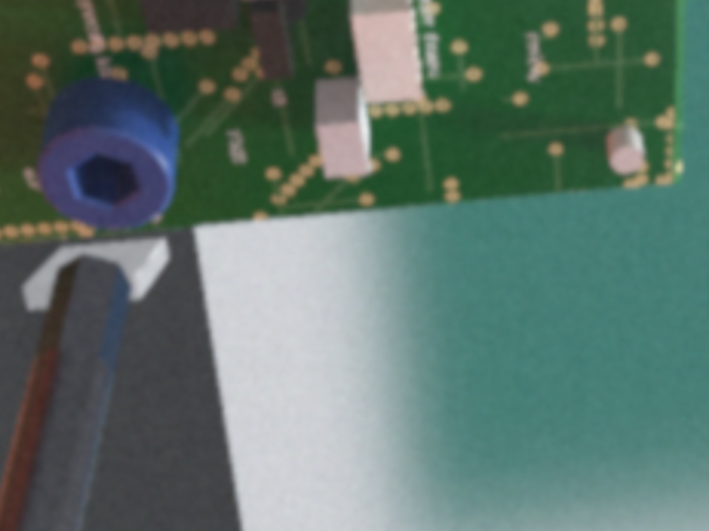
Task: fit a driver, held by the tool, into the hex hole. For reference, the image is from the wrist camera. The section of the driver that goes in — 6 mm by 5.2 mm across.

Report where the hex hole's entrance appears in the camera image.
(105, 182)
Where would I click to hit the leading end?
(96, 274)
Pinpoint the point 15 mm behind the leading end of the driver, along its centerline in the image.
(61, 422)
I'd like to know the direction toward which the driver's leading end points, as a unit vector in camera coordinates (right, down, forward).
[-0.02, -0.81, 0.58]
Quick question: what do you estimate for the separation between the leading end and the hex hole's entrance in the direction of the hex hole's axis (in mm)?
20
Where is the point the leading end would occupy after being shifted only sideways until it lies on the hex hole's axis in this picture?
(85, 328)
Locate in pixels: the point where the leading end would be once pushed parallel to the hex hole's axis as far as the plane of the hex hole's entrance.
(115, 129)
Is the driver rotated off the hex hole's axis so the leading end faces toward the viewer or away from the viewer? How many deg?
9° toward
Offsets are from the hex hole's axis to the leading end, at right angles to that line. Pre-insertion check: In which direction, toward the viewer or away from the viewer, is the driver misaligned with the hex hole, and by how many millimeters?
Toward the viewer, 6 mm
